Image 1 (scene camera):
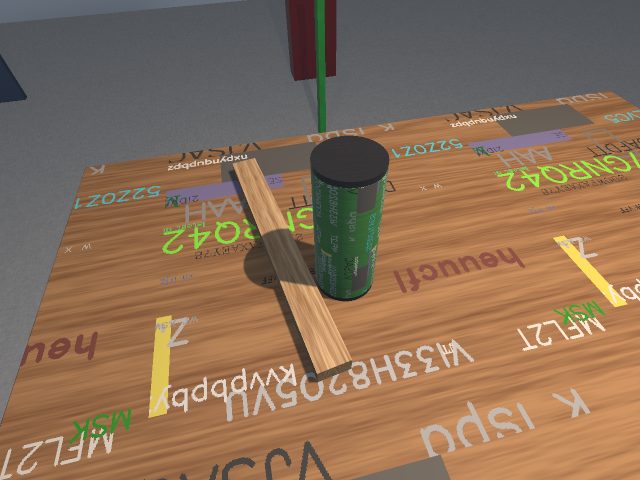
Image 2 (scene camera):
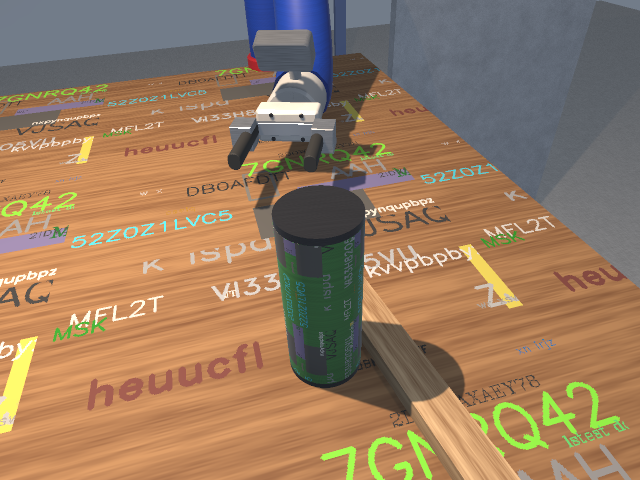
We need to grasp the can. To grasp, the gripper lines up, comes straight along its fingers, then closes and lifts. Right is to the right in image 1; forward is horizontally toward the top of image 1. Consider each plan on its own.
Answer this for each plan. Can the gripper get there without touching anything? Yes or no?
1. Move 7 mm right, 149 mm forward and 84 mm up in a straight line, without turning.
Yes
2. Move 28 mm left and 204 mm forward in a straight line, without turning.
No
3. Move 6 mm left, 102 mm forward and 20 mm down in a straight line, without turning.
Yes
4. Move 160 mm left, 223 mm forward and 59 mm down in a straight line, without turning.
No
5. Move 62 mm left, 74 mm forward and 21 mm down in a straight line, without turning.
Yes
